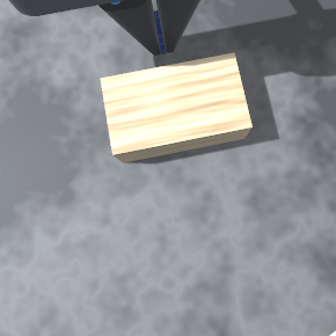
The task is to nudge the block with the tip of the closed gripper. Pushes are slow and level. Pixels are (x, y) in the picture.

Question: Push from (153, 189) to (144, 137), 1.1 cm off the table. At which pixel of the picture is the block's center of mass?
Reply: (176, 110)

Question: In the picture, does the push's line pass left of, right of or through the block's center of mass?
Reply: Left of it

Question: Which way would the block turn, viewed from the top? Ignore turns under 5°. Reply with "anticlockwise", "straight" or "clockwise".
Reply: clockwise
